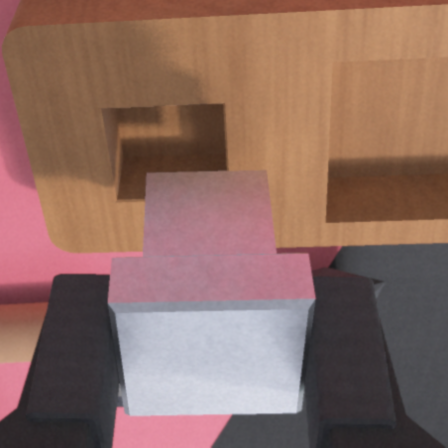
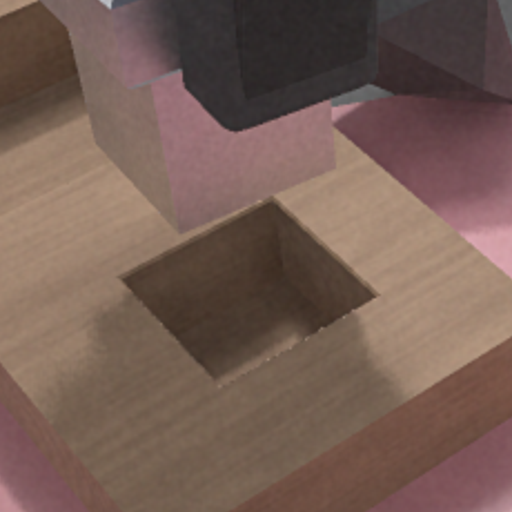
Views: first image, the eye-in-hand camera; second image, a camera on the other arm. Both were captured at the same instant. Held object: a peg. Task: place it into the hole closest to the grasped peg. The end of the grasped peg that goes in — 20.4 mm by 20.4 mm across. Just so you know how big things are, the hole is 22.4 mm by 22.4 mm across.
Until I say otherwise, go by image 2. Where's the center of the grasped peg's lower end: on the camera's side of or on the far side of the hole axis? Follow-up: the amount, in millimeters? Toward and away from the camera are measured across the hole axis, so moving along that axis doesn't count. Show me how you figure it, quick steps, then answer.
Image 2: tip at [214, 155], hole at [247, 286]
Image 1: tip at [207, 213], hole at [167, 155]
Let g be the gap along the axis, d the offset away from image 2's camera, and s the offset to the right in image 2
s ≈ -0.8 mm
In image 2 it looks 15.5 mm out along the axis: 0.71 g + 0.7 d = 15.5
In image 1 it looks 8.0 mm across the axis (right is positive): 0.96 d - 0.29 s = 8.0
Solving: g = 13.9 mm, d = 8.1 mm
Answer: far side, 8.1 mm

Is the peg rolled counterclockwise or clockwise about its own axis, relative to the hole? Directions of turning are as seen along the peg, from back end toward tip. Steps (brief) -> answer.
Across its tip, its midline runs from [136, 187] to [289, 125]
Matched to the hole, that would run from [138, 189] to [287, 123]
So it's rolled about 3° clockwise
Answer: clockwise

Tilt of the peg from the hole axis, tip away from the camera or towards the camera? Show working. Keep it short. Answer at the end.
Tip at [214, 155]
10 mm back along its center line: [203, 81]
If it were straight, that would be at [200, 85]
The difference has a component of 3.1 px away from the camera
At about 5.6 px/mm, that's 3.1 / 5.6 = 0.6 mm
Its back end leans asin(0.6 / 10) = 3° that way, so its tip points towards the camera
Answer: towards

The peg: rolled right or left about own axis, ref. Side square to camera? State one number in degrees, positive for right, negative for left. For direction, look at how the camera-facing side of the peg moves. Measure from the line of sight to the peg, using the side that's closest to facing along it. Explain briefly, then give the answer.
Across its tip, its midline runs from [136, 187] to [289, 125]
Square to the camera, that would run from [126, 166] to [301, 145]
So it's rolled about 24° right
Answer: +24
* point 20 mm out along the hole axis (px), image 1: [160, 227]
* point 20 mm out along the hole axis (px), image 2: [222, 157]
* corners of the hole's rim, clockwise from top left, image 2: [120, 277], [272, 198], [376, 295], [220, 384]
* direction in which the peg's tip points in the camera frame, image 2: [-0.02, 0.65, 0.76]
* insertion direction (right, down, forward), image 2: [0.00, 0.60, 0.80]
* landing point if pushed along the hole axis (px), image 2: [232, 242]
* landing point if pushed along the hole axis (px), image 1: [208, 165]

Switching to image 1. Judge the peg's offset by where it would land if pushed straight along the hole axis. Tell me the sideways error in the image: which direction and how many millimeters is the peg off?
Right, 8.0 mm

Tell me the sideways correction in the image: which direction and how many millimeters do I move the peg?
Left, 8.0 mm
